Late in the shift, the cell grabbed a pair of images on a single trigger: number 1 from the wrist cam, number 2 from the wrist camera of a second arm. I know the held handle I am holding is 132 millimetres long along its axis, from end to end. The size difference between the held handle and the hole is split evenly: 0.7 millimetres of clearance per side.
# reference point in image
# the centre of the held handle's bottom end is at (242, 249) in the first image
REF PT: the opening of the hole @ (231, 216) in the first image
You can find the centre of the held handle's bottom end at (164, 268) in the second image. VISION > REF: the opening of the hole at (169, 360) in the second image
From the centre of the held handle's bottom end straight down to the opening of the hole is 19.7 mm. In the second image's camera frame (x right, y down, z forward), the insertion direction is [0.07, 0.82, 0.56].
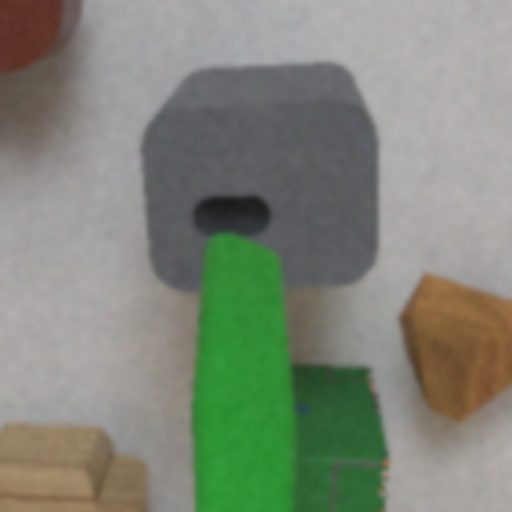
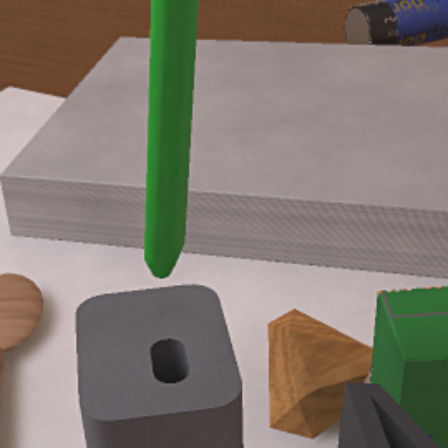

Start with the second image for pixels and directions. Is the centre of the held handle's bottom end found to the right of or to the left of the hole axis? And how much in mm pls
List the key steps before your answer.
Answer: Leading end at (164, 268), hole at (169, 360)
Gap along the axis ≈ 19.7 mm
Pushed straight in, it lands at (170, 351)
Its miss has a component of 2.2 px right
Scale that way ≈ 5.15 px/mm
Offset = 2.2 / 5.15 = 0.4 mm
Answer: Right, 0.4 mm

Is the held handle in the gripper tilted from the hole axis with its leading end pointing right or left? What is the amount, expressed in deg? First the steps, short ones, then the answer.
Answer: Leading end at (164, 268)
30 mm back along its center line: (170, 113)
If it were straight, that would be at (151, 117)
The difference has a component of 19.4 px right
At about 6.1 px/mm, that's 19.4 / 6.1 = 3.2 mm
Its tail end leans asin(3.2 / 30) = 6° that way, so its leading end points left
Answer: Left, 6 deg

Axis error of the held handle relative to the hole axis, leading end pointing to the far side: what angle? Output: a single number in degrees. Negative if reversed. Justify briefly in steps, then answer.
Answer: If it were straight, the held handle would be seen about 55° from end-on
It's seen about 58° from end-on
Its tail end leans 58 - 55 = 3° to the far side, so its leading end points to the near side
Answer: -3

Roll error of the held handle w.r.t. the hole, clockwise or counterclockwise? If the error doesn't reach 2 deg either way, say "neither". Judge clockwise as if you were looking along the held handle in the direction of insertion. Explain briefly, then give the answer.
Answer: Across its leading end, its midline runs from (155, 266) to (172, 270)
Matched to the hole, that would run from (155, 268) to (173, 268)
So it's rolled about 23° clockwise
Answer: Clockwise

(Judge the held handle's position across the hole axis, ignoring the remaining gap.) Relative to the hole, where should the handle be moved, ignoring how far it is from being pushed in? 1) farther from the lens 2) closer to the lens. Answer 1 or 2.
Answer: 2
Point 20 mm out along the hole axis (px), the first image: (225, 246)
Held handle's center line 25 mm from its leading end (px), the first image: (243, 317)
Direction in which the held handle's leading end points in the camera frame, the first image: [0.01, -0.48, 0.87]
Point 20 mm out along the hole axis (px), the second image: (162, 275)
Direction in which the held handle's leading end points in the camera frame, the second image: [-0.03, 0.85, 0.52]
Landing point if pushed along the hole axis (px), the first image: (247, 219)
